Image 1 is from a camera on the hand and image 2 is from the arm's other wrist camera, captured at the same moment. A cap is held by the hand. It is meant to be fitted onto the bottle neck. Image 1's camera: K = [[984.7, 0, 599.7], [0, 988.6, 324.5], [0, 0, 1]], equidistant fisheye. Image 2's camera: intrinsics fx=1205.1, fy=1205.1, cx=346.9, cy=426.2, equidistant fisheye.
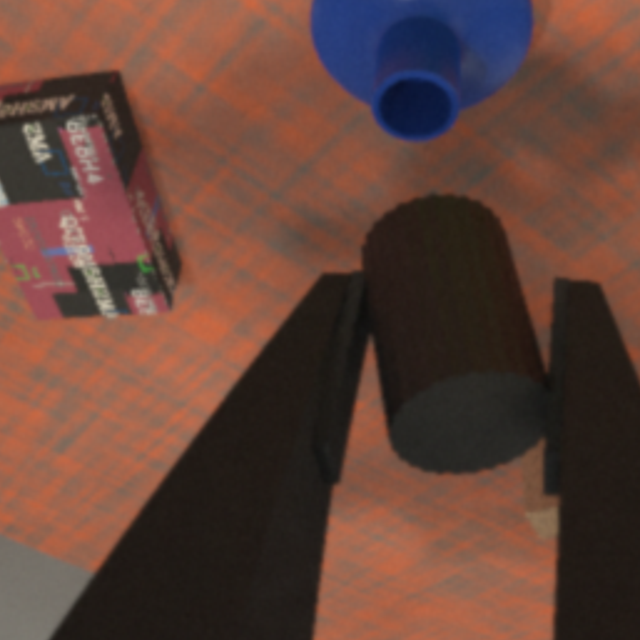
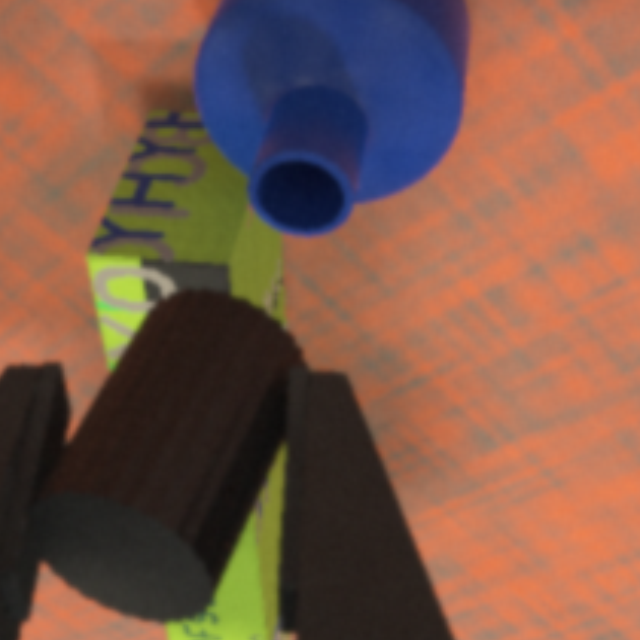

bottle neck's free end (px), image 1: x=415, y=107
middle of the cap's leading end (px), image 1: x=433, y=249
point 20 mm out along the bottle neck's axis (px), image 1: x=410, y=185
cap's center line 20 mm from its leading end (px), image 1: x=457, y=356
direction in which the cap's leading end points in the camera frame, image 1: [-0.26, -0.74, 0.62]
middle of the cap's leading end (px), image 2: x=224, y=357
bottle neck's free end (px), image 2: x=300, y=196
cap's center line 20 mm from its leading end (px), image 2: x=159, y=480
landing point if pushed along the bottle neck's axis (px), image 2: x=273, y=188
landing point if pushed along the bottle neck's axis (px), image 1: x=438, y=110
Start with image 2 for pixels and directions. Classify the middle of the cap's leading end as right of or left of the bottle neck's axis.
left
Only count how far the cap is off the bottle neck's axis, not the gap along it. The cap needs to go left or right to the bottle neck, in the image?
Right
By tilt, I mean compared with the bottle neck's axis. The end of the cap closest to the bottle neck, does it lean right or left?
It leans right.
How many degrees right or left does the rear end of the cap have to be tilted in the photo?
9° right.
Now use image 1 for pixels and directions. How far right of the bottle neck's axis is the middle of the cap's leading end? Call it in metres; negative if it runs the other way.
0.004
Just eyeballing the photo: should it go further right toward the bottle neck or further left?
It should go further left.
